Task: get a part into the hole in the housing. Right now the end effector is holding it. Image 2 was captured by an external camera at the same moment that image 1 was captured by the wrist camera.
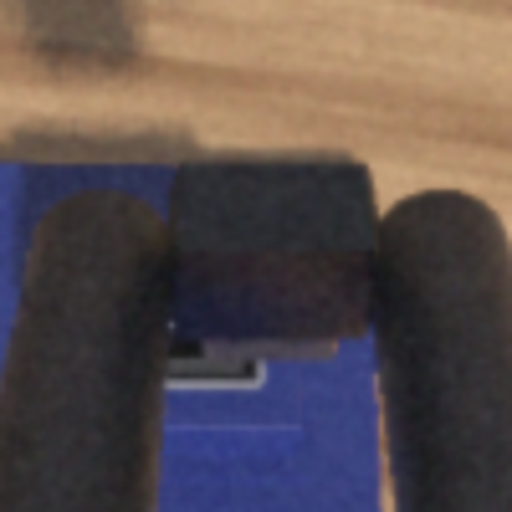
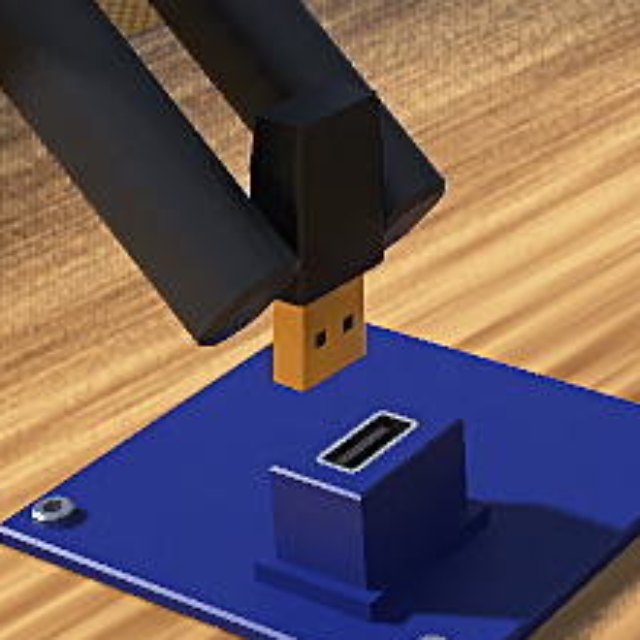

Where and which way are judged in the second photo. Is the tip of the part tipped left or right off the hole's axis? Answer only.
Left

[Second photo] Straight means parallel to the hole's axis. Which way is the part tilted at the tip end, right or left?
Left

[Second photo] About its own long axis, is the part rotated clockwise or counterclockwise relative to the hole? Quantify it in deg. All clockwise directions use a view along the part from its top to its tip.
0°

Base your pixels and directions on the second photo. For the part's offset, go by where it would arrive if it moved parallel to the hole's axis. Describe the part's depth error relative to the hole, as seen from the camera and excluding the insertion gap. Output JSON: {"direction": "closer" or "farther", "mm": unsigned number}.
{"direction": "closer", "mm": 4.0}

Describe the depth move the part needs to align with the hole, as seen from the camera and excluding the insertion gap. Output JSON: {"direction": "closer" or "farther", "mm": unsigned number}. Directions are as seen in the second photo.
{"direction": "farther", "mm": 4.0}

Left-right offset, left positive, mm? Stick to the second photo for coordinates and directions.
5.1 mm
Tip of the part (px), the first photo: (269, 335)
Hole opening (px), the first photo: (194, 354)
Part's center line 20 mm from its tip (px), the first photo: (271, 265)
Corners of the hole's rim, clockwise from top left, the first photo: (131, 327), (257, 328), (257, 381), (129, 380)
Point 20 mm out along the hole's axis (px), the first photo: (202, 296)
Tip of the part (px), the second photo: (319, 369)
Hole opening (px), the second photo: (367, 441)
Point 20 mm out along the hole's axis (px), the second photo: (358, 296)
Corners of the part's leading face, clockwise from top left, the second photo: (272, 383), (335, 346), (365, 356), (303, 393)
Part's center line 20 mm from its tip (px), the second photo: (318, 214)
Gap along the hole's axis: 12.8 mm
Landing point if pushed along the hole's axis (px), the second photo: (326, 462)
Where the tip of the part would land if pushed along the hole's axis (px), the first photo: (259, 369)
